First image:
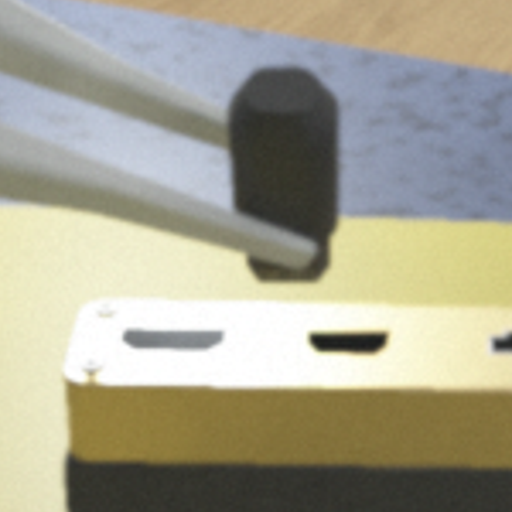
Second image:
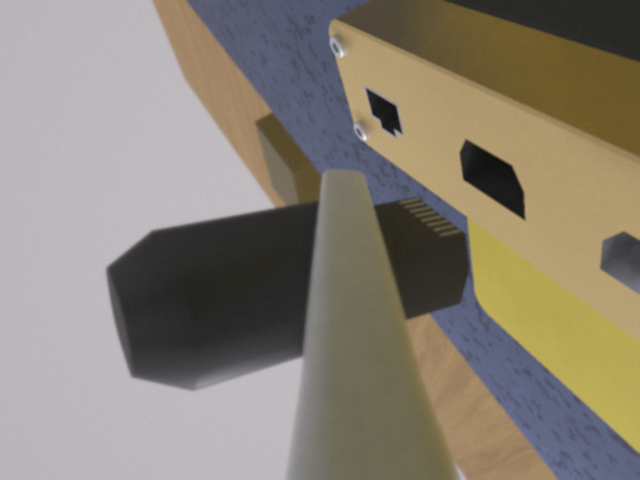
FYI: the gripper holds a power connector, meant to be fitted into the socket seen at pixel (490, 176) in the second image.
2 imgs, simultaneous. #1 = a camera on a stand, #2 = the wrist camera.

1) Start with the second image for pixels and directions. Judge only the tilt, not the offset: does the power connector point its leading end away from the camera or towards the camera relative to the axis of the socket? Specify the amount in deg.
away, 18°
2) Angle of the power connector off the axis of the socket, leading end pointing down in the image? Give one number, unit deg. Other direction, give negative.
16
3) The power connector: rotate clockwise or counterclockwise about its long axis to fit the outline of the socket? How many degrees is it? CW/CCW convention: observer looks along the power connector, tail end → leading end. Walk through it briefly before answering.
Across its leading end, its midline runs from [428, 272] to [441, 213]
Matched to the socket, that would run from [427, 272] to [441, 213]
So it's rolled about 1° counterclockwise
Answer: clockwise, 1°
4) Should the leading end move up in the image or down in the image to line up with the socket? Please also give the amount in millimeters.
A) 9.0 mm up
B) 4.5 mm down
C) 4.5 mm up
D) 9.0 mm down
C
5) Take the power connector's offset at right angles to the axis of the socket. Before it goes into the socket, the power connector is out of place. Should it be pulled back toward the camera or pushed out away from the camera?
Pushed out
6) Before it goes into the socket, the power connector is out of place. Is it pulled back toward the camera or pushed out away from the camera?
Pulled back
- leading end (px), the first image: [288, 262]
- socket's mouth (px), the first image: [347, 342]
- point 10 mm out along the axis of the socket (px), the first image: [347, 296]
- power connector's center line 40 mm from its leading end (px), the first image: [282, 111]
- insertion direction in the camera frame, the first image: [-0.01, 0.85, 0.52]
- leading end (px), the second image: [434, 244]
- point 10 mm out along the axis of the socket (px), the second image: [444, 204]
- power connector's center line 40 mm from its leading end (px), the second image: [165, 310]
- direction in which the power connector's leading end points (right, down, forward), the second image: [0.88, -0.19, 0.43]
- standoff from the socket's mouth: 19.8 mm
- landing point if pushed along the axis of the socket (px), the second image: [536, 179]
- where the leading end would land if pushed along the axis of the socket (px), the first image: [290, 354]
